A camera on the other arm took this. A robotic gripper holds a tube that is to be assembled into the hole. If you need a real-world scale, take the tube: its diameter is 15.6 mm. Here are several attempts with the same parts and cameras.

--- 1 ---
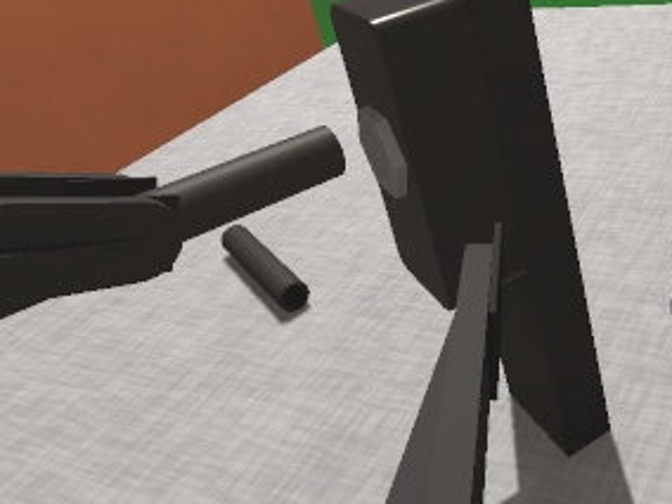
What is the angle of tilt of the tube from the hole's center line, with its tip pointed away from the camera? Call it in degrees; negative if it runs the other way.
+10.3
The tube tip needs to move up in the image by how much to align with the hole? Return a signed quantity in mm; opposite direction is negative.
-5.9
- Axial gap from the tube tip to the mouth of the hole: 12.1 mm

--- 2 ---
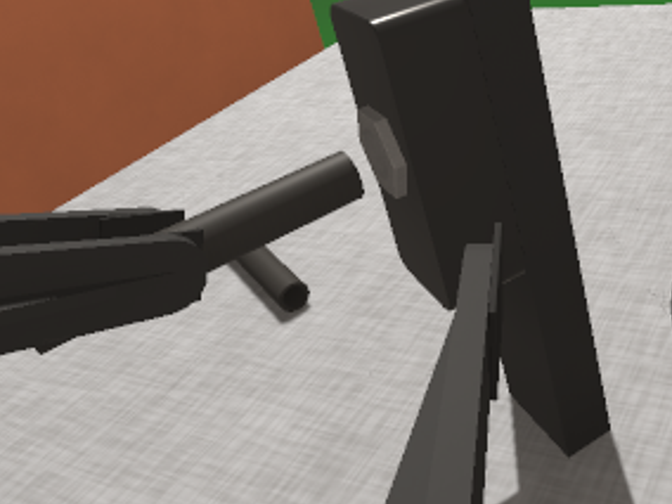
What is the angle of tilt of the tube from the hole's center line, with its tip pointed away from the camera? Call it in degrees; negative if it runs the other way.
+5.9
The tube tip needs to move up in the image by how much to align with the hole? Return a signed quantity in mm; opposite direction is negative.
+2.7
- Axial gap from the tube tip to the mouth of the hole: 8.4 mm

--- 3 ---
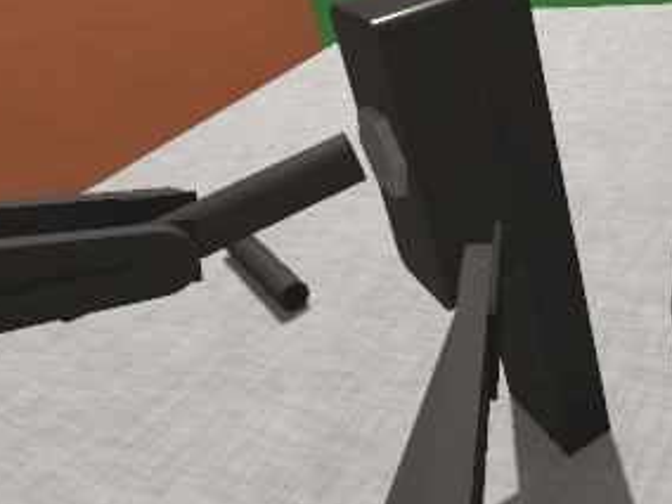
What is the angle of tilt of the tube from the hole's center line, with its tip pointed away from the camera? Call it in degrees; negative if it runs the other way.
-16.1
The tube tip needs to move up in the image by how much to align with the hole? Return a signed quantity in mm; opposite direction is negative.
-1.9
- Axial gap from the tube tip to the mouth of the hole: 6.5 mm

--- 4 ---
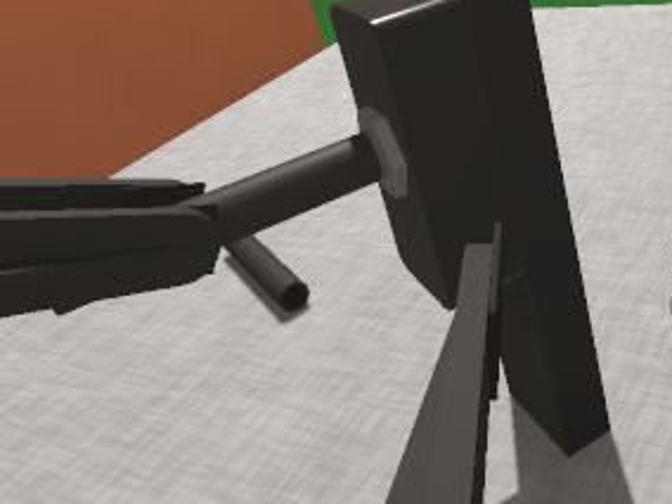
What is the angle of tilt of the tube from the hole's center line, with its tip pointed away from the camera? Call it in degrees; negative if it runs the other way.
0.0
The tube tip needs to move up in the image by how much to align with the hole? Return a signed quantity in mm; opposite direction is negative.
0.0
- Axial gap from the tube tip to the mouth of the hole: 1.6 mm

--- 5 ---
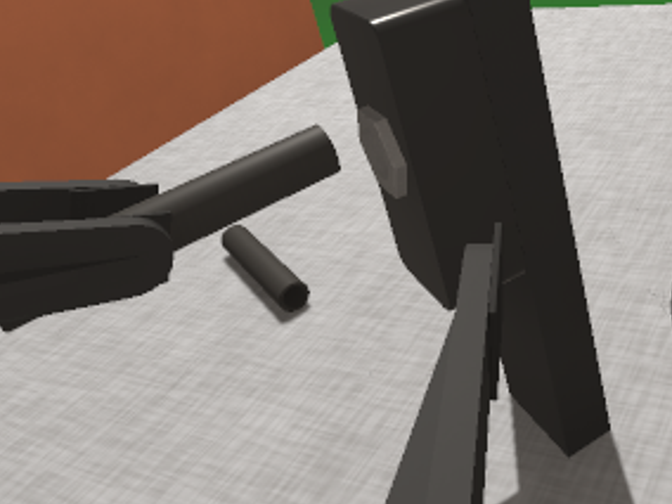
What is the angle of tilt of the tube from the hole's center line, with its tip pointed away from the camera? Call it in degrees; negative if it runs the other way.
+3.9
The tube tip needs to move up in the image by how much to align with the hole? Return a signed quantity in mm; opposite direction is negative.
-7.0
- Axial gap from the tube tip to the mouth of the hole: 12.7 mm

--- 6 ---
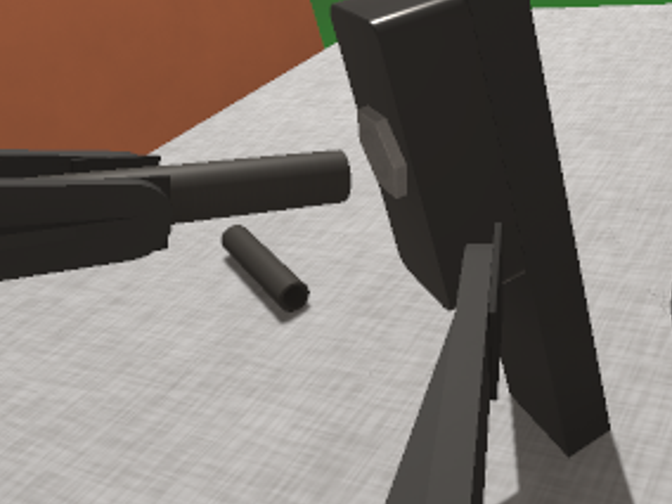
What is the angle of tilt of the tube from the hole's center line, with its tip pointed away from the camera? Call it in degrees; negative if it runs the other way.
+9.1
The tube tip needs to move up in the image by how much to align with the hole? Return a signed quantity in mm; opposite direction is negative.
+2.1
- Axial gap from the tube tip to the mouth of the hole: 11.6 mm

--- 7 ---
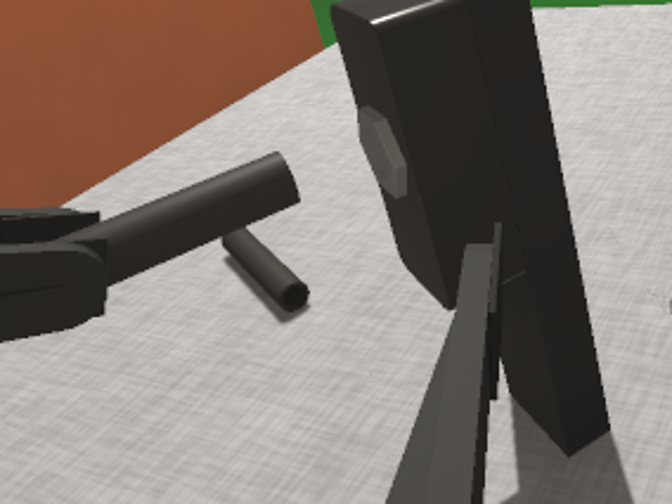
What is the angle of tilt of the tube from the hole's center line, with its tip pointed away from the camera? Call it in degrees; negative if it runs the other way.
+2.6
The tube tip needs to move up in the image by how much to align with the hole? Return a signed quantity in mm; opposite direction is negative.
-3.4
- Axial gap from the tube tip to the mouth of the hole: 27.3 mm

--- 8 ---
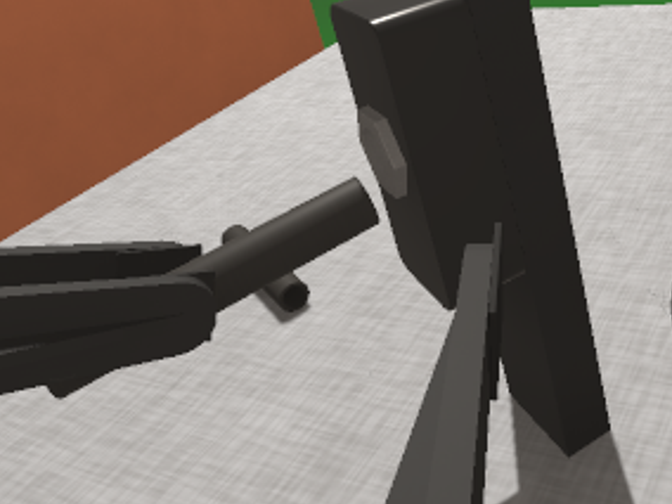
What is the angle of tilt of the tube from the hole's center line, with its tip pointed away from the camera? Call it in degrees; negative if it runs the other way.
-2.1
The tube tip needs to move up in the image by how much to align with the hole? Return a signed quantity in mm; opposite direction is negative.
+11.4
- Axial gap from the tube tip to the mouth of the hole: 8.7 mm
